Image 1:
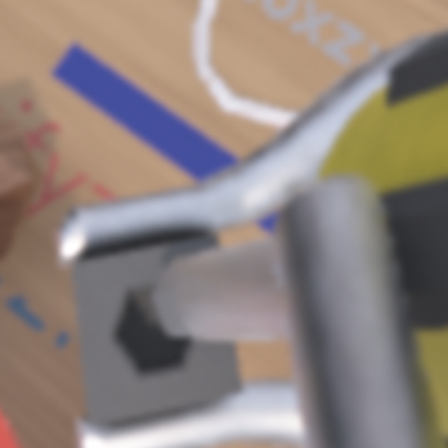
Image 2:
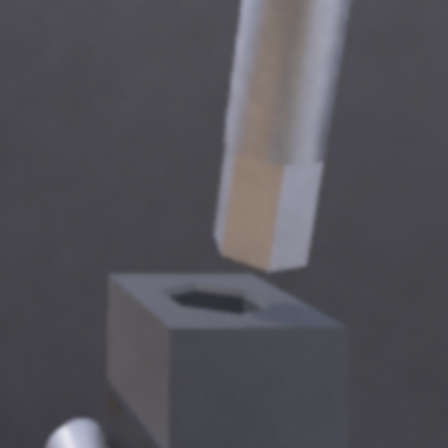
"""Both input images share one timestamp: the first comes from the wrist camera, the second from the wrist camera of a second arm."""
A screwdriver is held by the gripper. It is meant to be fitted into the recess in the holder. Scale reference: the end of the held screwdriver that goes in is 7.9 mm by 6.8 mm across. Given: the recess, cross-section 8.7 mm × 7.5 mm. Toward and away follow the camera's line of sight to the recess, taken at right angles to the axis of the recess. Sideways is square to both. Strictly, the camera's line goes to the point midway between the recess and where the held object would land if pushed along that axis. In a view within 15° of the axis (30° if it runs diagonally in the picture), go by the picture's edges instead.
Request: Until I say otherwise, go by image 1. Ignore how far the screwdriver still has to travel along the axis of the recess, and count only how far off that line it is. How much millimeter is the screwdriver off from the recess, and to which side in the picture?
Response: 3.1 mm to the right
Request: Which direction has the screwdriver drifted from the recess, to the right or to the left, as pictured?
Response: It has drifted to the right.
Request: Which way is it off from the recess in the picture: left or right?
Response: Right
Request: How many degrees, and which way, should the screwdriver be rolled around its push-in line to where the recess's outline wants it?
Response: 15.0° counterclockwise.
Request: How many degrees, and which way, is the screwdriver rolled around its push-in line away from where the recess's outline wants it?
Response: 15.0° clockwise.
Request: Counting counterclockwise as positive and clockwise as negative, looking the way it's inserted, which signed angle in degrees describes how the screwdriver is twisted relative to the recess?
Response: -15.0°
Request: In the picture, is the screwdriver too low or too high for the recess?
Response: It's too high in the picture.
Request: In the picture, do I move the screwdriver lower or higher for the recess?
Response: Move it lower in the picture.
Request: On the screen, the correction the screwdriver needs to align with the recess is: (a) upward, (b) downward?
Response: (b) downward
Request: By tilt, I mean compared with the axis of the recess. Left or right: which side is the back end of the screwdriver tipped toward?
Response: Right
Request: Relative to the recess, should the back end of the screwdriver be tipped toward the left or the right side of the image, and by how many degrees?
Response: Toward the left side, 15.0 degrees
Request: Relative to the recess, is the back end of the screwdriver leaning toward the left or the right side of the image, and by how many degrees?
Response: Toward the right side, 15.0 degrees
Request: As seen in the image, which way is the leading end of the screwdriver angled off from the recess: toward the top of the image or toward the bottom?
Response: bottom
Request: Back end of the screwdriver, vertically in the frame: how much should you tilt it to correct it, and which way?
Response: 2.4°, down
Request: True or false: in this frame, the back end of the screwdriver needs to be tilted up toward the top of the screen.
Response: False
